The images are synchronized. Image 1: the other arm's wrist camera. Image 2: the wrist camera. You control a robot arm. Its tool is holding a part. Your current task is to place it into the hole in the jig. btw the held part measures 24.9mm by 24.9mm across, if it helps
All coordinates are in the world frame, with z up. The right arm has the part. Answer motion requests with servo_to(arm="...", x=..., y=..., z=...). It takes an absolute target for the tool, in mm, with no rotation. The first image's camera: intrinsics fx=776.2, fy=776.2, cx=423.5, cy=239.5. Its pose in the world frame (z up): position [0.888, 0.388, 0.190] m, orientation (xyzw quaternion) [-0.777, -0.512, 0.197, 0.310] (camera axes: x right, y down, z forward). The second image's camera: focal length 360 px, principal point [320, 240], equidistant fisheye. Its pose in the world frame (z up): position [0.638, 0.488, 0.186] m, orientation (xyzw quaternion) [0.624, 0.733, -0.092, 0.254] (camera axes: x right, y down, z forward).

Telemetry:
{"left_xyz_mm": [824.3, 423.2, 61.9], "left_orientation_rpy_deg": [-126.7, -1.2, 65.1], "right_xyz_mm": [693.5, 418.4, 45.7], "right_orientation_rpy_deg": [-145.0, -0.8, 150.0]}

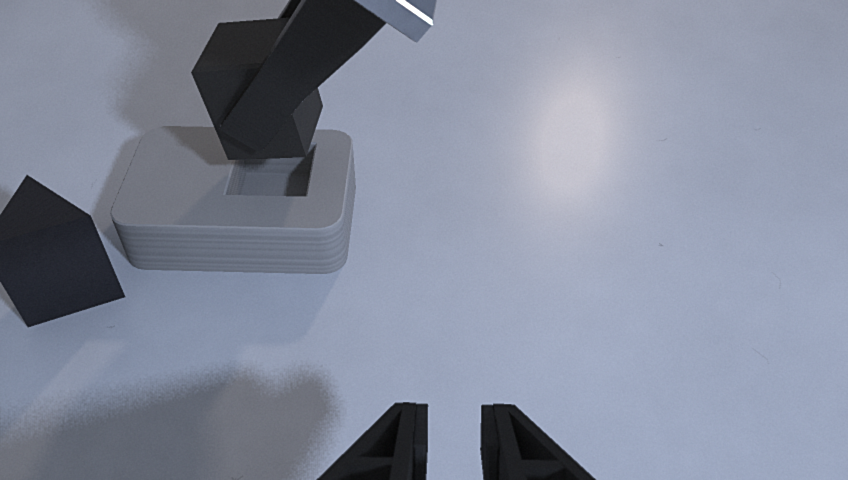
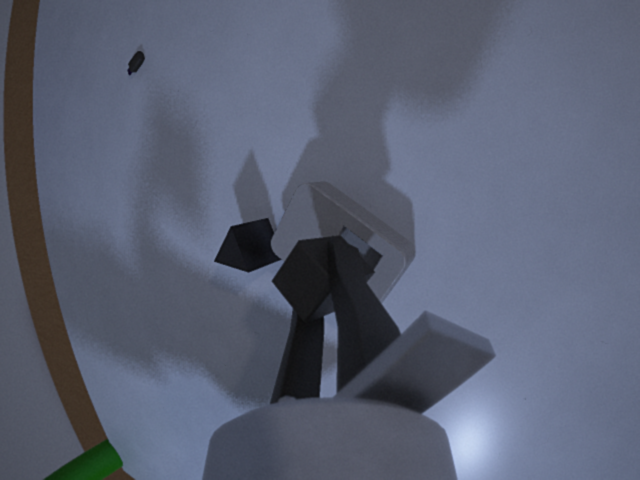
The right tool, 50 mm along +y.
servo_to(arm="right", x=693.5, y=468.4, z=45.7)

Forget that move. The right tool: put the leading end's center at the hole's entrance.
servo_to(arm="right", x=691.8, y=415.0, z=31.8)
